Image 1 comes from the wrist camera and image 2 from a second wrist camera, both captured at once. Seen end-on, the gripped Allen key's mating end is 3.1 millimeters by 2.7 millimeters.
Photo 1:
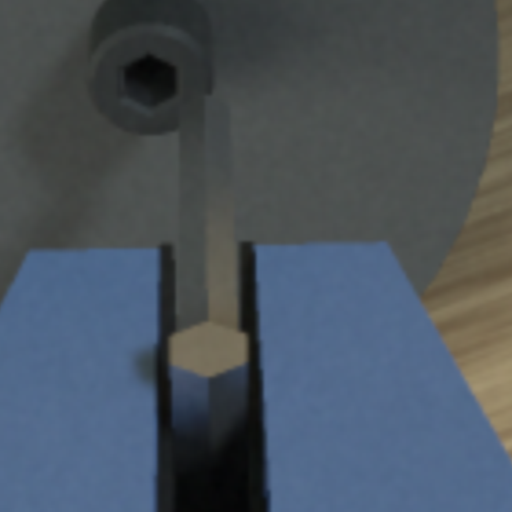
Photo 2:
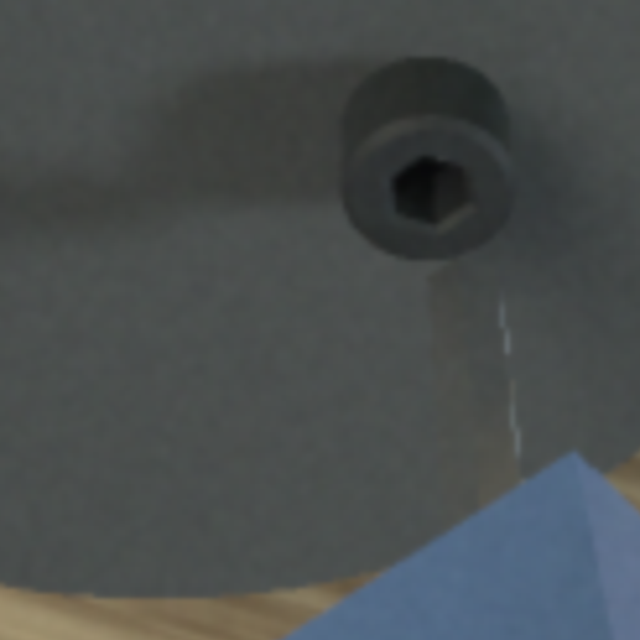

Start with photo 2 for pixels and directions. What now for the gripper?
Move the gripped Allen key 1.1 mm left and 2.8 mm towards the camera. Then slide it straight in.
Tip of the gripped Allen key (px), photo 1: (204, 117)
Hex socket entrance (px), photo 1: (149, 84)
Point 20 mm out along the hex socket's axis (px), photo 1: (144, 319)
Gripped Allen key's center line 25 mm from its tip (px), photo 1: (209, 435)
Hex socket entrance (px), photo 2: (429, 195)
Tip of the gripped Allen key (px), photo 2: (465, 284)
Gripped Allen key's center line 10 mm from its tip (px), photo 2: (479, 454)
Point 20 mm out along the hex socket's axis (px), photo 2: (453, 551)
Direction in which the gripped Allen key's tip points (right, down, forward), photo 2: [-0.08, -0.49, 0.87]
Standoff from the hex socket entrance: 2.2 mm
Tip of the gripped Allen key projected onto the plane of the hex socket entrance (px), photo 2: (462, 251)
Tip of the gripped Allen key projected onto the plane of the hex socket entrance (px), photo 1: (204, 94)
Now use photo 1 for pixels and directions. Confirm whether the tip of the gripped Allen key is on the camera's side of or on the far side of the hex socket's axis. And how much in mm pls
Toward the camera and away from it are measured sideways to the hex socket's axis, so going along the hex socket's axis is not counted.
Far side, 0.6 mm
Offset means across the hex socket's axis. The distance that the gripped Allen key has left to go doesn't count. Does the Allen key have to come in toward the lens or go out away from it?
in
